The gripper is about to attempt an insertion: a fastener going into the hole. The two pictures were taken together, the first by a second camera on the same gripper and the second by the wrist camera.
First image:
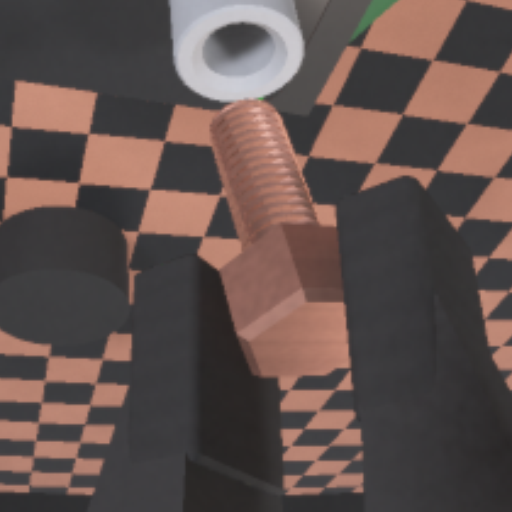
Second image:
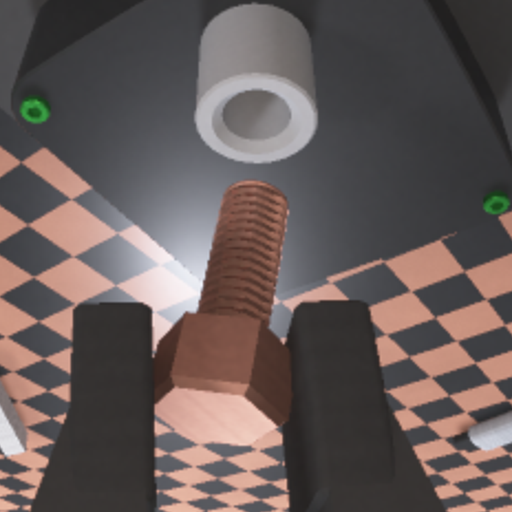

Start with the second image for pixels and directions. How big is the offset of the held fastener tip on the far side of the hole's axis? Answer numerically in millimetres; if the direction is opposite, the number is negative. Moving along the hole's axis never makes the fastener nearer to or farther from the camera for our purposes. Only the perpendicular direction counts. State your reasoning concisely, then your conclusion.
The second image: tip at (255, 201), hole at (256, 122)
The first image: tip at (244, 125), hole at (239, 57)
Let g be the gap along the axis, d the offset away from the second image's camera, and s the offset to the right in the second image
s ≈ -0.2 mm
In the second image it looks 9.2 mm out along the axis: 0.68 g + 0.73 d = 9.2
In the first image it looks 7.2 mm out along the axis: 0.68 g - 0.62 d + 0.4 s = 7.2
Solving: g = 12.0 mm, d = 1.4 mm
Answer: 1.4
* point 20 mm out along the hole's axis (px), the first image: (260, 189)
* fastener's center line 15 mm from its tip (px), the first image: (279, 228)
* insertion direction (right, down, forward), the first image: [-0.11, -0.79, 0.60]
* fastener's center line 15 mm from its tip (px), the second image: (235, 307)
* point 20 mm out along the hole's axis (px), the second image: (257, 248)
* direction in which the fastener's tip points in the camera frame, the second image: [0.21, -0.81, 0.54]
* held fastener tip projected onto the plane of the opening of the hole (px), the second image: (255, 130)
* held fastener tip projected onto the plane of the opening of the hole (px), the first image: (233, 50)
